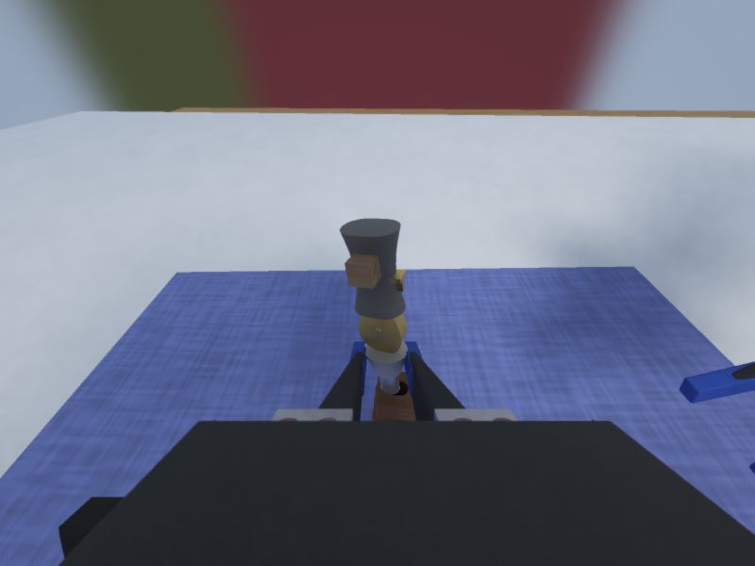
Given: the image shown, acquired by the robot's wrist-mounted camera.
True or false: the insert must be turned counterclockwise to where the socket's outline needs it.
True
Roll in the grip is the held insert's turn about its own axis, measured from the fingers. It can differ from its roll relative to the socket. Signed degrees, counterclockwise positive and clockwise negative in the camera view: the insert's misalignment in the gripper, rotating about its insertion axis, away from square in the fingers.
-21°
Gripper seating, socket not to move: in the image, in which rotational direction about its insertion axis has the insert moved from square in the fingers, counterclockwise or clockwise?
Clockwise
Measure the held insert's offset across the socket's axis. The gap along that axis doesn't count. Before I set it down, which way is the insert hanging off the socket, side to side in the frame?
Left
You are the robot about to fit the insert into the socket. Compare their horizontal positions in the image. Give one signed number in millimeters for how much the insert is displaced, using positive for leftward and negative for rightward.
+4 mm
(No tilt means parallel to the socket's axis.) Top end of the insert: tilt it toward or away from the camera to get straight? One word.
toward
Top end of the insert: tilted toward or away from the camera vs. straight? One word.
away
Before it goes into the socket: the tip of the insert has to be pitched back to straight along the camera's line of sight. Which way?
Away from the lens
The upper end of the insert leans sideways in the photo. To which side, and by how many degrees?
Left, 4°
